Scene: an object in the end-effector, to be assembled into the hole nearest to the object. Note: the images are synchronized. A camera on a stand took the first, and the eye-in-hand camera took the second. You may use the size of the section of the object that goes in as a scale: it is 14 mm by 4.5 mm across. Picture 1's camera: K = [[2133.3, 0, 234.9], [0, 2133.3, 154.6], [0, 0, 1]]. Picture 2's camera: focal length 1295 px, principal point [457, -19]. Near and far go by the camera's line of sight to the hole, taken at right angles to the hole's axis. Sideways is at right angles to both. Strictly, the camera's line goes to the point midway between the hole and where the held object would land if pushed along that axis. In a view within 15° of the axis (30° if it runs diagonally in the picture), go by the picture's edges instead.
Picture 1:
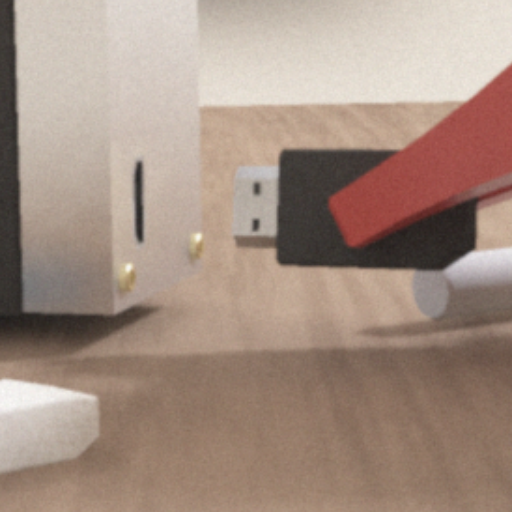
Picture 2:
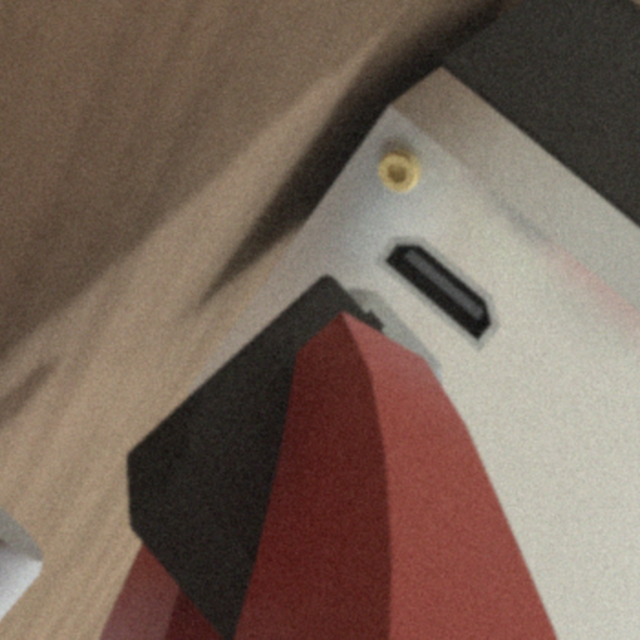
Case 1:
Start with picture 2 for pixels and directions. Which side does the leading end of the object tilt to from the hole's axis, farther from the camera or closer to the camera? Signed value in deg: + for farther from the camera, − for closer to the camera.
+6
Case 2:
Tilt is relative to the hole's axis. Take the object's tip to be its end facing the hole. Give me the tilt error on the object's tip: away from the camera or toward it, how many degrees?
Away from the camera, 6°
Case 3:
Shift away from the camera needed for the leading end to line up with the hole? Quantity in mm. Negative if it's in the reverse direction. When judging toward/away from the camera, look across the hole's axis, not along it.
+4
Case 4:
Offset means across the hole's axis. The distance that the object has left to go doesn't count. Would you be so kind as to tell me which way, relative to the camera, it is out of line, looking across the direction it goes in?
Toward the camera
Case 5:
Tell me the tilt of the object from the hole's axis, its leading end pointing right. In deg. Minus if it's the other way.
0
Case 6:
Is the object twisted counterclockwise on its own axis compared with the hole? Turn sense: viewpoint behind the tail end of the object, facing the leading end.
no
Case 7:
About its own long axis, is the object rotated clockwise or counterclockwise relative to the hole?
clockwise
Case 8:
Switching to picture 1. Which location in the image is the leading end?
[238, 206]
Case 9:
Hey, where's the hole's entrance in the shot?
[138, 202]
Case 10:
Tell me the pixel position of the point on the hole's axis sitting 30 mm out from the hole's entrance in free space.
[303, 205]
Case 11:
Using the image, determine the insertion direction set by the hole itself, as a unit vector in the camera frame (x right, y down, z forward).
[-0.96, -0.01, 0.28]
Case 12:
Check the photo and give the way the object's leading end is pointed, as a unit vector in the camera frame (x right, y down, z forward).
[-0.92, -0.01, 0.38]
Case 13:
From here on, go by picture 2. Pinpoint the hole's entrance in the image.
[441, 286]
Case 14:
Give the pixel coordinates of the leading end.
[395, 339]
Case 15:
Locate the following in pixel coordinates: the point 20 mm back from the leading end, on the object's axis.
[321, 428]
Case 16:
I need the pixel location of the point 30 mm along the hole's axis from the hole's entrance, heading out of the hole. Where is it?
[330, 418]
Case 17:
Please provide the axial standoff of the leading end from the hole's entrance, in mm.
19
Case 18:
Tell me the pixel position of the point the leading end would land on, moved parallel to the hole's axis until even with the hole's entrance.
[460, 263]
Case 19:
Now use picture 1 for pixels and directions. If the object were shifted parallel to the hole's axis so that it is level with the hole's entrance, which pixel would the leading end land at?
[130, 205]
